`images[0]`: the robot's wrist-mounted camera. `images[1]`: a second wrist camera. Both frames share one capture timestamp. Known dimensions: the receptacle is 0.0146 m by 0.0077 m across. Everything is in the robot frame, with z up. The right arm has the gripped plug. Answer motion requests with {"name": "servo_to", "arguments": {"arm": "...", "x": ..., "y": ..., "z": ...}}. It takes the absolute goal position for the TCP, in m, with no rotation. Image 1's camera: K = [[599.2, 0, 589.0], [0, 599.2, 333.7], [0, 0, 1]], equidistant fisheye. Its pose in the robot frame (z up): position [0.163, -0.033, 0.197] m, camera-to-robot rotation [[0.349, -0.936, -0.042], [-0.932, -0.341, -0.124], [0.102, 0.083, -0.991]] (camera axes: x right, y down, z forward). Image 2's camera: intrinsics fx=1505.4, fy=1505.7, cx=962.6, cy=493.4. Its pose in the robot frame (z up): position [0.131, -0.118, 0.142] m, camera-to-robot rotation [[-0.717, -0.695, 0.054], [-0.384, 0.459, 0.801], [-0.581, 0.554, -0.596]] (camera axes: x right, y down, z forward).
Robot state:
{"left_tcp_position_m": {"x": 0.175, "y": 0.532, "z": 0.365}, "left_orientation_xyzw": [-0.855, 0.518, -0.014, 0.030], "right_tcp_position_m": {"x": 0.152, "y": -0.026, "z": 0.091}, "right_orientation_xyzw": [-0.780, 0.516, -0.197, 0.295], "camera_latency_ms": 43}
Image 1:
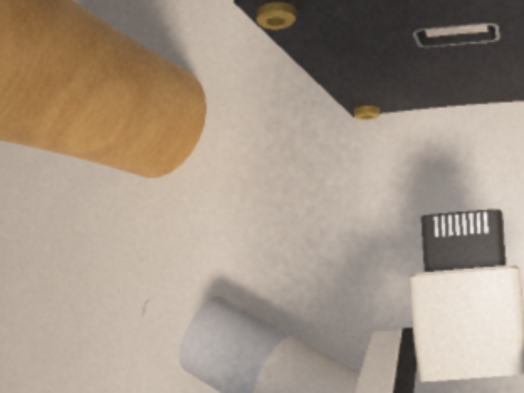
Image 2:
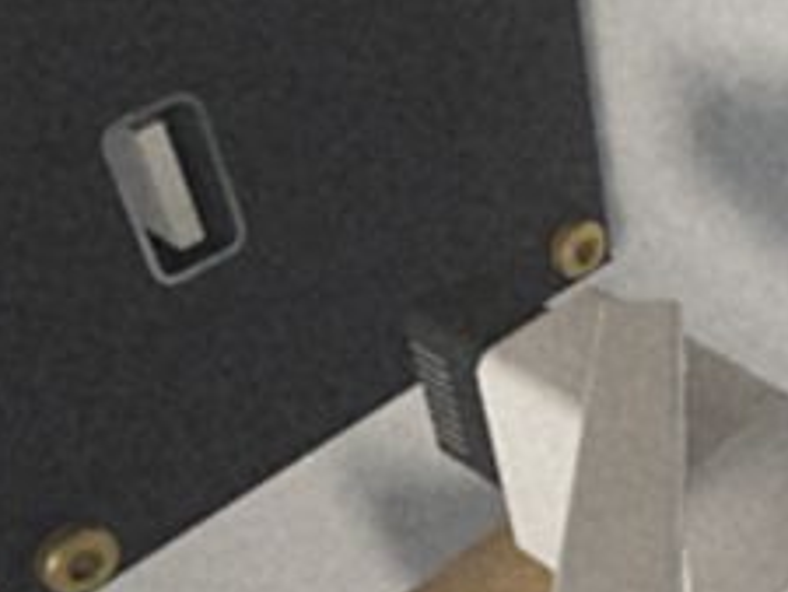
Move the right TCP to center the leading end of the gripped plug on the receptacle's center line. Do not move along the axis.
{"name": "servo_to", "arguments": {"arm": "right", "x": 0.152, "y": -0.026, "z": 0.091}}

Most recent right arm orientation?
[-0.780, 0.516, -0.197, 0.295]
